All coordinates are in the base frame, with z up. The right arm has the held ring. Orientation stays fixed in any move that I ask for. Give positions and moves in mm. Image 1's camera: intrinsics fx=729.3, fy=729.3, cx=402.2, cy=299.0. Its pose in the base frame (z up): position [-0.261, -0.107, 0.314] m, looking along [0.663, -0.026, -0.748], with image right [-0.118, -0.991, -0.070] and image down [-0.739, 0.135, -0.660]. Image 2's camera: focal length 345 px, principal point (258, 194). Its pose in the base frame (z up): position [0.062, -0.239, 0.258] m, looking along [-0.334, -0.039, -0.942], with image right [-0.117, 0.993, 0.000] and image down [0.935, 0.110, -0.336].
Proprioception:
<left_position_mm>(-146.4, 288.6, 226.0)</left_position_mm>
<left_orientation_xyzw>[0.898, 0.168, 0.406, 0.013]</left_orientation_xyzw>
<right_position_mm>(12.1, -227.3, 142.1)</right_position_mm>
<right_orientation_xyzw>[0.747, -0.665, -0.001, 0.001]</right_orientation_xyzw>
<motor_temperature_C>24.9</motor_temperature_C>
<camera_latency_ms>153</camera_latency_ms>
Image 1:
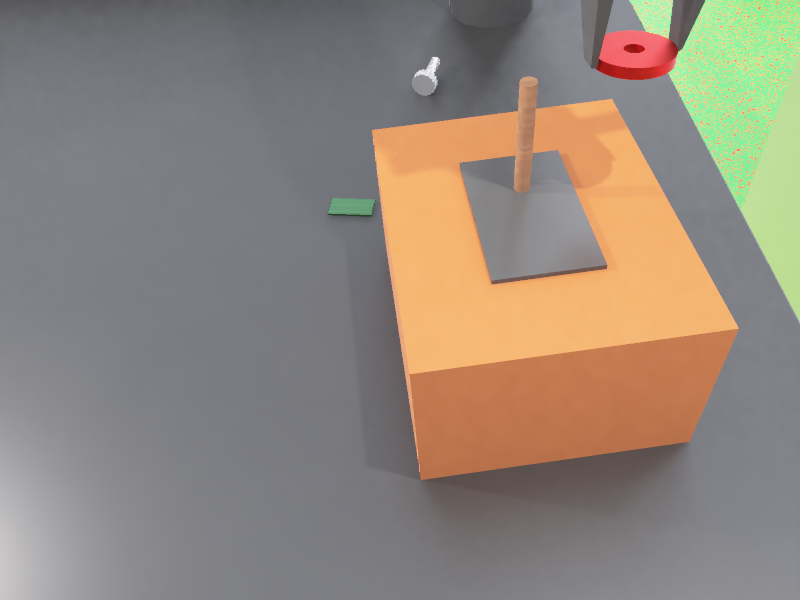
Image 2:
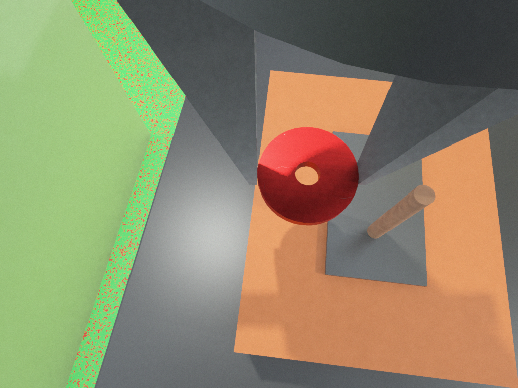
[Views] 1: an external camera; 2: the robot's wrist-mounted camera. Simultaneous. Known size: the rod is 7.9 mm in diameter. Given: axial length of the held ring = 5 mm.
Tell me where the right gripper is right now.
(12.1, -227.3, 142.1)
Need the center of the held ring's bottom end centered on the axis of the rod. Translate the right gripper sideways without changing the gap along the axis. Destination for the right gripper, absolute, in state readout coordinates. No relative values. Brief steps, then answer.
Now at (12.1, -227.3, 142.1)
Move by (0.0, 44.9, 0.0)
x: 12.1 + 0.0 = 12.1
y: -227.3 + 44.9 = -182.4
z: 142.1 + 0.0 = 142.1
Answer: (12.1, -182.4, 142.1)
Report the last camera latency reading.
153 ms
